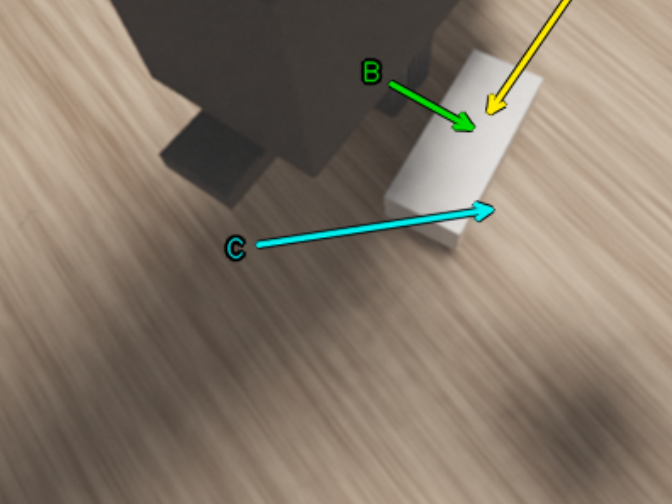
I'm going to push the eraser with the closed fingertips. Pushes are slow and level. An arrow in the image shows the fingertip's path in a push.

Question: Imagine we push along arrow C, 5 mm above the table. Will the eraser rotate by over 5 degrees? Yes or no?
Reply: Yes
